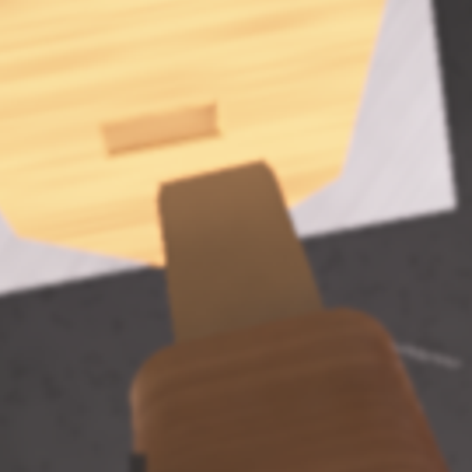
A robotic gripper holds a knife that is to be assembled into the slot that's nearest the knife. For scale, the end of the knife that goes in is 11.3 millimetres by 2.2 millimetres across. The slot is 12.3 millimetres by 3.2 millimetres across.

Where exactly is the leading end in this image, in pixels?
[212, 176]
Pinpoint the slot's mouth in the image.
[161, 130]
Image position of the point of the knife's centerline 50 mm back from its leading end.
[254, 347]
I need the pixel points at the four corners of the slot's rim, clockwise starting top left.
[102, 126], [216, 104], [221, 133], [108, 155]
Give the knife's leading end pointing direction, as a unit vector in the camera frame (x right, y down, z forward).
[-0.03, -0.42, 0.91]
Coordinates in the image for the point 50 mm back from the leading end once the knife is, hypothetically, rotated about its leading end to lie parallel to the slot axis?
[254, 347]
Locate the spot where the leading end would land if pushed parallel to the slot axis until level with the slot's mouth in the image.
[199, 122]
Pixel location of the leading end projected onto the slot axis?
[170, 184]
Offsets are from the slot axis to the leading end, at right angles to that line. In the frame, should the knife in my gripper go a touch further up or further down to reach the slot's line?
down
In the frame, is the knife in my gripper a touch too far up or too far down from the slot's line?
up
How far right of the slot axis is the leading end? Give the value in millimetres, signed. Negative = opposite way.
4.0
